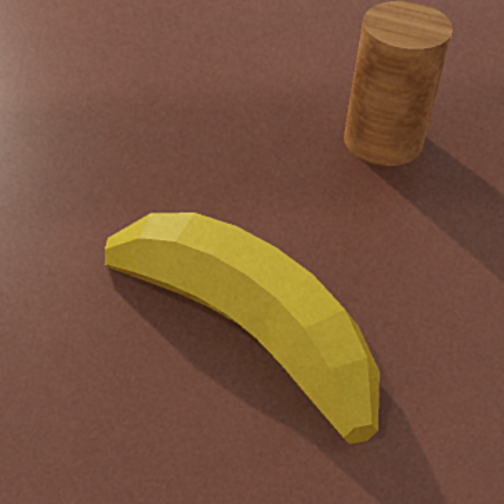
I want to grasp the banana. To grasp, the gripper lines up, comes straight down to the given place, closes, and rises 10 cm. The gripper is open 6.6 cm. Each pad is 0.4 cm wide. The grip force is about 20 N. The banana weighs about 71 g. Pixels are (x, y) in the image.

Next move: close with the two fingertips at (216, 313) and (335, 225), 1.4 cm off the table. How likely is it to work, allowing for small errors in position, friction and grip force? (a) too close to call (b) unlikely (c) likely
a
